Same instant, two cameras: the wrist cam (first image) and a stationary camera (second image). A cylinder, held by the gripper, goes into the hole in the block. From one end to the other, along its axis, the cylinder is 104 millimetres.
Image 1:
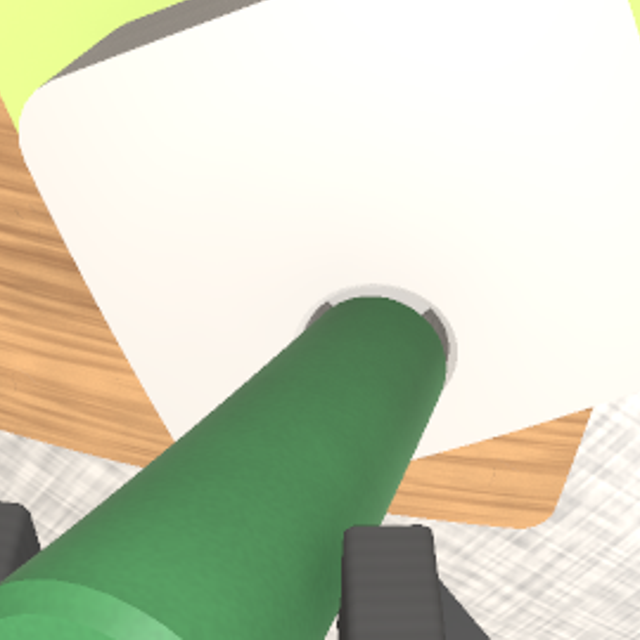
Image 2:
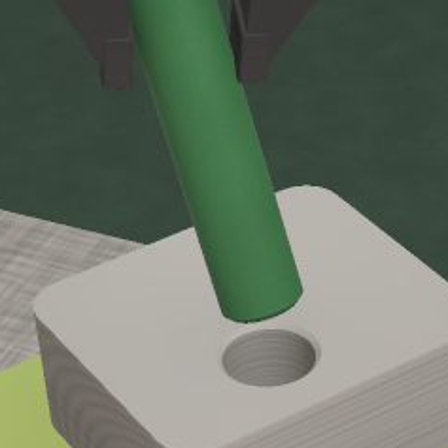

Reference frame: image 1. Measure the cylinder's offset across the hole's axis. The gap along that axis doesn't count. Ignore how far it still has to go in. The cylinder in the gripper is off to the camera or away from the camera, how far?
To the camera, 6.7 mm.
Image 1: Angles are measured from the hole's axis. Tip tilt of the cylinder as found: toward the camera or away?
As found, the tip is tilted 16° away from the camera.
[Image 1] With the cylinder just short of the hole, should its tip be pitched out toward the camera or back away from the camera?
Out toward the camera
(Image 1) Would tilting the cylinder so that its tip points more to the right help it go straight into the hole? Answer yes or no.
no
